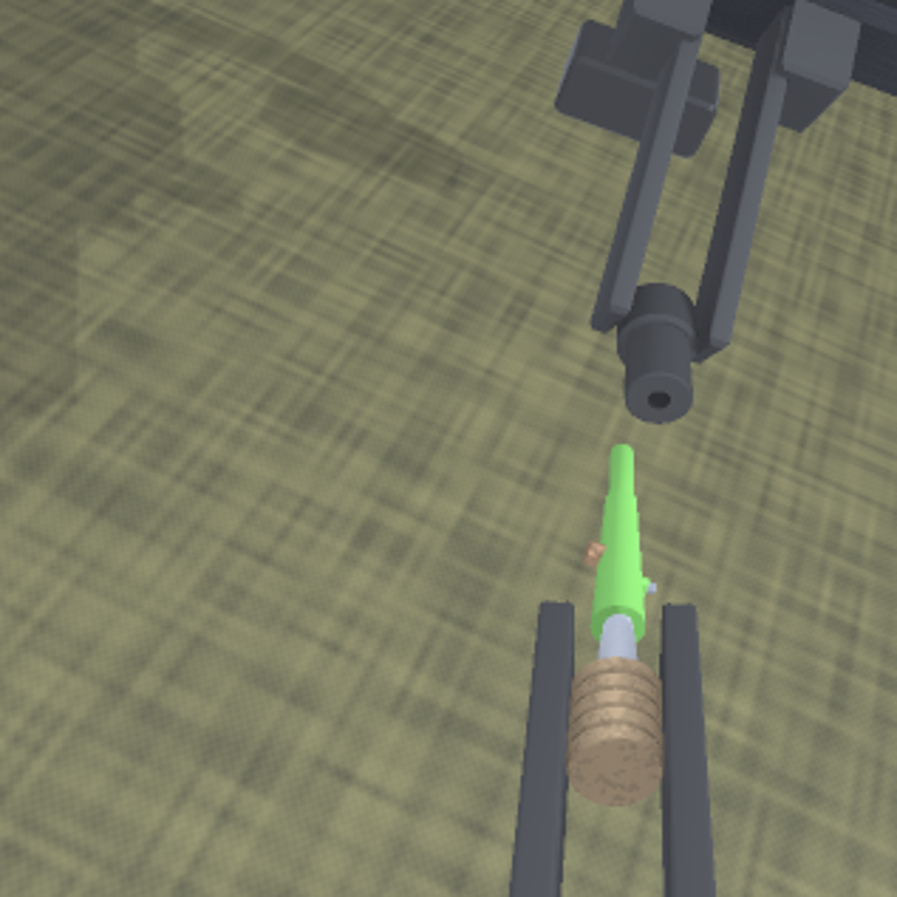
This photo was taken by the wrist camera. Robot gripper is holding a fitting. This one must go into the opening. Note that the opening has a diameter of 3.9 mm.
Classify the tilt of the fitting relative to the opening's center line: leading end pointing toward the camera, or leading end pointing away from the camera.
away
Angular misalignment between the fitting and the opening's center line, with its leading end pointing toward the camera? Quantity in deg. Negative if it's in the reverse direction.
-10
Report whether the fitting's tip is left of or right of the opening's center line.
left
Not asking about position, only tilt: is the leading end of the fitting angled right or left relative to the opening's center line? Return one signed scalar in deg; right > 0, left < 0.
0
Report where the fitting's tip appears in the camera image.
(622, 453)
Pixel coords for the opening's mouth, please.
(659, 400)
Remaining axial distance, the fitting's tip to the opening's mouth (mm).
11.6 mm
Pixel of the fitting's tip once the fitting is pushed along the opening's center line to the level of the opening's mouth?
(622, 402)
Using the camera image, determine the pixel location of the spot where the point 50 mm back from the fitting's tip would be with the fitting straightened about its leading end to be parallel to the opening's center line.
(619, 760)
